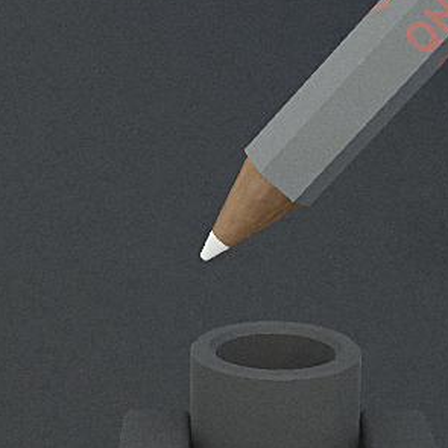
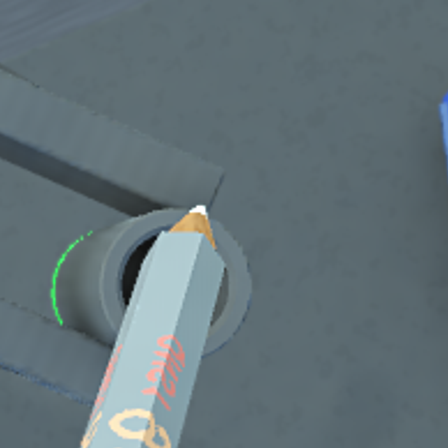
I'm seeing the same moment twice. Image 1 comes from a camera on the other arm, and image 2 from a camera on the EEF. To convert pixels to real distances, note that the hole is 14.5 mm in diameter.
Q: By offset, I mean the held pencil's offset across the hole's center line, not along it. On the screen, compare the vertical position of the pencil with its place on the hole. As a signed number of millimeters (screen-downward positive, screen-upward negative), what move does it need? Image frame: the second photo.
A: +9.3 mm

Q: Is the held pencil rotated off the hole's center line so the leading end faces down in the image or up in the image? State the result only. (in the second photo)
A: up

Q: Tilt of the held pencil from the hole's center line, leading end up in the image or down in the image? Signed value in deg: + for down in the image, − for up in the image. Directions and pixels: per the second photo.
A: -34

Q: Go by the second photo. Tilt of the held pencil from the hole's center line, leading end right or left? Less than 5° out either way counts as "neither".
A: right
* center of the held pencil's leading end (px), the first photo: (203, 257)
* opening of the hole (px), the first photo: (275, 346)
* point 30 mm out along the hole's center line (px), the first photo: (278, 98)
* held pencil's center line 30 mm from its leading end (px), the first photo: (382, 63)
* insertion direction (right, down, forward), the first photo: [0.00, 0.98, 0.18]
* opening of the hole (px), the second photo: (176, 285)
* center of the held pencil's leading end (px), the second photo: (200, 208)
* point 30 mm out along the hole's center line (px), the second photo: (235, 279)
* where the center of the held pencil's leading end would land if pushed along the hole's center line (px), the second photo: (179, 214)
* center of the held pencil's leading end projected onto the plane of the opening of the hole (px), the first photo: (203, 356)

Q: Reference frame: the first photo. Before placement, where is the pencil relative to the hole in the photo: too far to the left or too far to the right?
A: It's too far to the left.

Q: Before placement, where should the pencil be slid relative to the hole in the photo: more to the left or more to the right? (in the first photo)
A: It should be slid more to the right.

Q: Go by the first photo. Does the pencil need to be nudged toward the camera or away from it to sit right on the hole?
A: Away from it

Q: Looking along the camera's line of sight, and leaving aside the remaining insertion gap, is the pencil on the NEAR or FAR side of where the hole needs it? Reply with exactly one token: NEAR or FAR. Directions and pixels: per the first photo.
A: NEAR
